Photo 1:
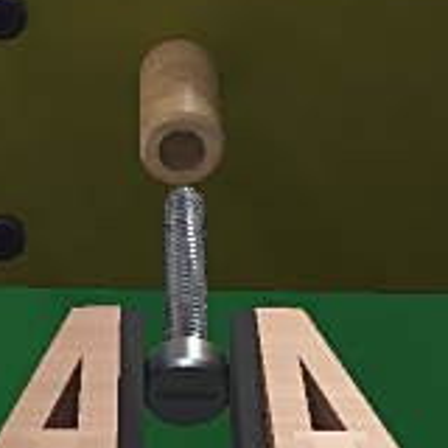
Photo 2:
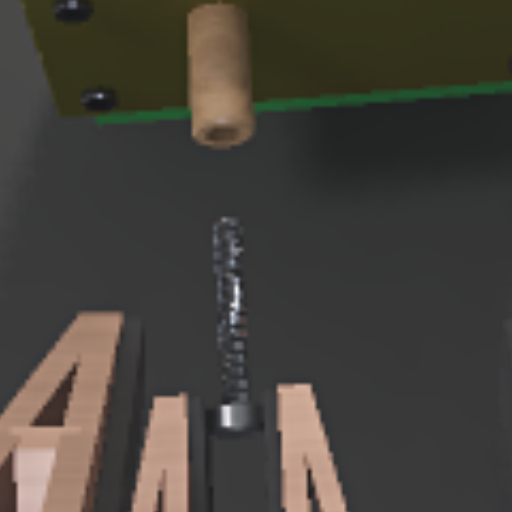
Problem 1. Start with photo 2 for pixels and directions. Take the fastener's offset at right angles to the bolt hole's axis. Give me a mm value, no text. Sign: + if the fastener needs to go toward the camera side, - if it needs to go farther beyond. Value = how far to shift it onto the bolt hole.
-1.1
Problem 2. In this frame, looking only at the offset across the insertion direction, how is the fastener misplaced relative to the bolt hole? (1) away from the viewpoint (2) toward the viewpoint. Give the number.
2
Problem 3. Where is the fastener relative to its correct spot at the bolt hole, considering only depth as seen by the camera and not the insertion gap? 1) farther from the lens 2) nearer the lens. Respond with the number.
2
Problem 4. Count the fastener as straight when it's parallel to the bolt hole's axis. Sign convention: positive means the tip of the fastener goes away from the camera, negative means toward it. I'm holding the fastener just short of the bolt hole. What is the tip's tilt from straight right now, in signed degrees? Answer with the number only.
-7
